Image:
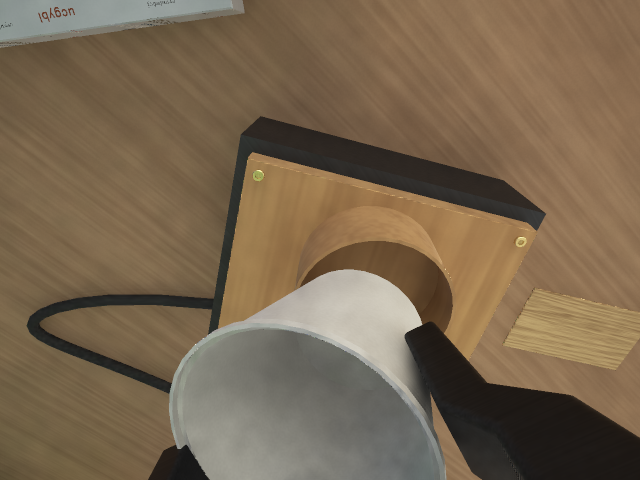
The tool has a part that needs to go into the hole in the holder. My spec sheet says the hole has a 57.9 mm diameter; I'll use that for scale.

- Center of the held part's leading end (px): (355, 332)
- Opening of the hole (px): (373, 311)
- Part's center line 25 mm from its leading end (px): (334, 373)
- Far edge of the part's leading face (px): (358, 389)
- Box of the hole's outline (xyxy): [296, 241, 452, 370]
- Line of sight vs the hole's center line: 35 degrees
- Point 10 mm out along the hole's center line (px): (375, 327)
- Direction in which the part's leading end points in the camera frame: [0.33, -0.30, 0.89]
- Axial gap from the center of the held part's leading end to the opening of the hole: 8.1 mm
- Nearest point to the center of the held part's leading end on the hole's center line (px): (375, 324)
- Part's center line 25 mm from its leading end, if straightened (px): (358, 384)
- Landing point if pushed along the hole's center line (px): (354, 319)
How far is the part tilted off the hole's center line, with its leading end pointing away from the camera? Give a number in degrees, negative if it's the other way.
+10
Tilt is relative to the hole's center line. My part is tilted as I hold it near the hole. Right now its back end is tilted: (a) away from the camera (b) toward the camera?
b
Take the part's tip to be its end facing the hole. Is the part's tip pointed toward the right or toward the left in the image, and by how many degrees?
Toward the right, 16°
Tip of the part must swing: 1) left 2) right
1
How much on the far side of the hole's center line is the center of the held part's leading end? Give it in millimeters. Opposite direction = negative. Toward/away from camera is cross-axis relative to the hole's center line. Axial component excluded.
+2.7
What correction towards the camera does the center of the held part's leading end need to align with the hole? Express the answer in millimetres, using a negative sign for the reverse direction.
+2.7
